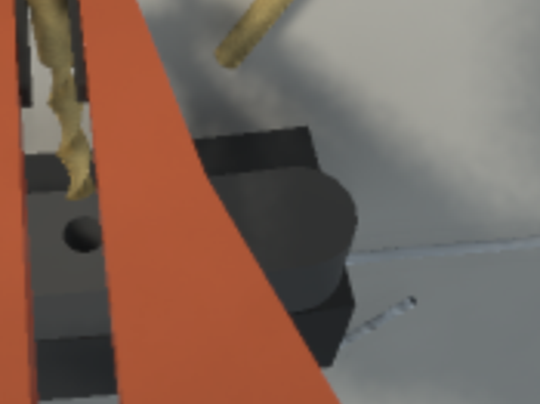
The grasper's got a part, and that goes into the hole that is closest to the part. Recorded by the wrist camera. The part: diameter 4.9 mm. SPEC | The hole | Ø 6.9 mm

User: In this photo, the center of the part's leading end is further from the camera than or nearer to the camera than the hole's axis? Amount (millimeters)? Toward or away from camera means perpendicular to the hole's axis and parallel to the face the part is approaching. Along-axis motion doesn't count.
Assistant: 3.1 mm further
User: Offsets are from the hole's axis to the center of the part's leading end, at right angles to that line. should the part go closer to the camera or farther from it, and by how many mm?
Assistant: closer to the camera, 3.1 mm
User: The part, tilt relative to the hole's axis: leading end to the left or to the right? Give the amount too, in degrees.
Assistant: 3° right
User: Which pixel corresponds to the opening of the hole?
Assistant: (84, 234)
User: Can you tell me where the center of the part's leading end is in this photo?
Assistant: (80, 193)
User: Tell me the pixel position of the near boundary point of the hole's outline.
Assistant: (86, 252)
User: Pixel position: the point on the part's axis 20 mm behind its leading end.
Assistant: (67, 117)
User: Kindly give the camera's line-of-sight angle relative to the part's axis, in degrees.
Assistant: 33
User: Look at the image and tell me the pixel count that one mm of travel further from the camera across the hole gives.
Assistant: 5.3
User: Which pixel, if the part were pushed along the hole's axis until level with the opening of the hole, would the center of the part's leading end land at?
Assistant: (82, 218)
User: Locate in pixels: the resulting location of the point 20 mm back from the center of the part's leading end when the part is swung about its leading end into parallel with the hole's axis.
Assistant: (74, 116)
